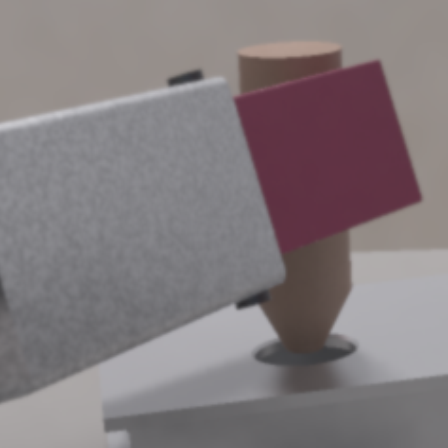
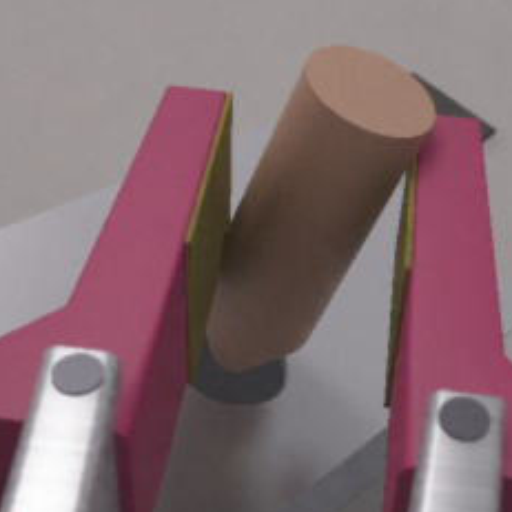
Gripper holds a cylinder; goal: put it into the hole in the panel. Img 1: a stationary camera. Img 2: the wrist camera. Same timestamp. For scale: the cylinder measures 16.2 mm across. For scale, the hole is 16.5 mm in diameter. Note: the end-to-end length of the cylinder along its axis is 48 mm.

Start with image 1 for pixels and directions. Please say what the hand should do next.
Tilt the cylinder's back end 2 degrees left and 2 degrees farther from the camera, pivoting on its lower end. Then slide it straight in.
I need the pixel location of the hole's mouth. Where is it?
x=305, y=348
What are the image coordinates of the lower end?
x=304, y=347
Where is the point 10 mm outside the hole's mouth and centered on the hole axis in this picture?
x=300, y=288
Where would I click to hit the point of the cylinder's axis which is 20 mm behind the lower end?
x=298, y=226
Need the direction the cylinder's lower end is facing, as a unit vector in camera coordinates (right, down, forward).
[0.05, 0.98, 0.19]
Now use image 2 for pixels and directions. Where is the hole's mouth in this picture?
x=232, y=355
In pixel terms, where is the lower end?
x=232, y=354
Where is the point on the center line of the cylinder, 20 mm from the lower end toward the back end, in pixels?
x=283, y=257
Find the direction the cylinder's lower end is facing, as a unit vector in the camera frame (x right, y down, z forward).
[-0.39, 0.72, 0.58]
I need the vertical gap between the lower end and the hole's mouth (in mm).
0.3
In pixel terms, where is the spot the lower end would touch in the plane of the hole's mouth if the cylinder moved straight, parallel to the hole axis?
x=231, y=355
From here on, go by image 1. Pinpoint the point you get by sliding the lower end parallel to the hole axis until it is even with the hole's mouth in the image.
x=304, y=349
